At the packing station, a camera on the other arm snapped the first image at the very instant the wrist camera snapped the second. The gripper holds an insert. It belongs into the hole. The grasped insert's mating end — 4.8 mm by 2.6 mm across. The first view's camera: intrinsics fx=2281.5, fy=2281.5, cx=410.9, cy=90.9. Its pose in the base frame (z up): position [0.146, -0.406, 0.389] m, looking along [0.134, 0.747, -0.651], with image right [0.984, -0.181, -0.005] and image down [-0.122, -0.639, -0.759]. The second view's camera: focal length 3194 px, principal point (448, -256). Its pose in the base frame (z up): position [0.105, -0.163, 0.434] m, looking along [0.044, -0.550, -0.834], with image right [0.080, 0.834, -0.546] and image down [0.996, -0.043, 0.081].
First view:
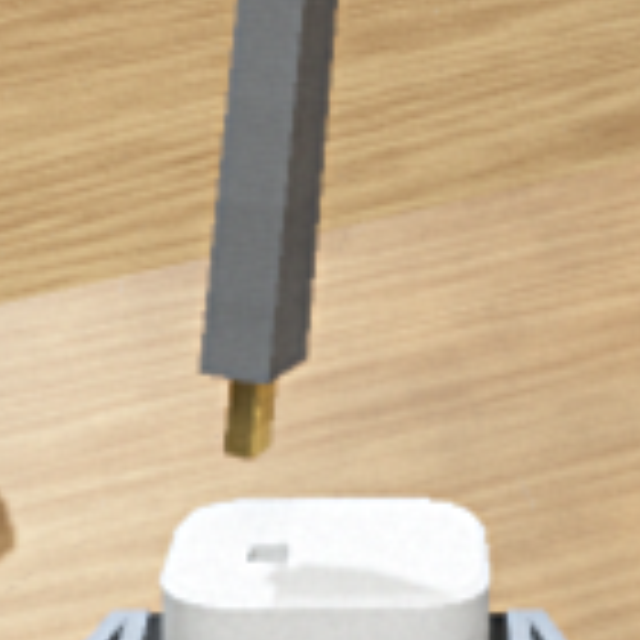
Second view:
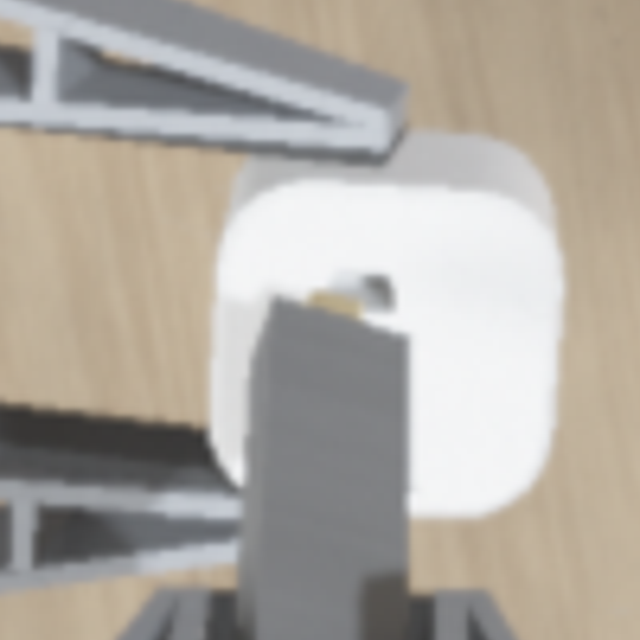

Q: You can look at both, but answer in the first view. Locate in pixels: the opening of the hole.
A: (269, 552)

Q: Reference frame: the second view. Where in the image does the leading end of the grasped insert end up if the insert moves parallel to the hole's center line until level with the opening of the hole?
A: (335, 270)

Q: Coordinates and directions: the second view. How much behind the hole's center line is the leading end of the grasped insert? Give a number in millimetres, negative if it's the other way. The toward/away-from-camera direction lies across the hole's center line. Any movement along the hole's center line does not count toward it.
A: -1.6

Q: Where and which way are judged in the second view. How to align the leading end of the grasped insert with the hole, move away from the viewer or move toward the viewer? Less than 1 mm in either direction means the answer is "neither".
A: away

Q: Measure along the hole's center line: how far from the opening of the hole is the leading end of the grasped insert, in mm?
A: 8.5 mm

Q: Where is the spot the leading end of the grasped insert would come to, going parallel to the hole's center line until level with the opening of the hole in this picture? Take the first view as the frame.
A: (246, 561)

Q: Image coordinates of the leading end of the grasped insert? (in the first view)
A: (246, 451)

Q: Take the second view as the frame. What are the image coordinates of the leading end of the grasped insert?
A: (332, 308)

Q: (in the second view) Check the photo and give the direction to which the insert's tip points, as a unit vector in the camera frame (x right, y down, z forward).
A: [-0.02, -0.25, 0.97]

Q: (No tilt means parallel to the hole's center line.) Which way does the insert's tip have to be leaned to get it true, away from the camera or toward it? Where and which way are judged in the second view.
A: Away

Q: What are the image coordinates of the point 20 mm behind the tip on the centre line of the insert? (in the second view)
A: (327, 440)

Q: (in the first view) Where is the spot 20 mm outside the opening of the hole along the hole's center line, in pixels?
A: (267, 296)

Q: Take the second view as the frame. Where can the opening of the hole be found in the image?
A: (361, 292)

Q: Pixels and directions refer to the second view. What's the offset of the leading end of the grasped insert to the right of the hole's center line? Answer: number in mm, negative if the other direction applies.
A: -2.0

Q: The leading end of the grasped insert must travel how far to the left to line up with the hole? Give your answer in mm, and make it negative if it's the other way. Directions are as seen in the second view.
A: -2.0

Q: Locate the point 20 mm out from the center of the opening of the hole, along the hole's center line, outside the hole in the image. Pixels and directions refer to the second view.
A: (356, 389)
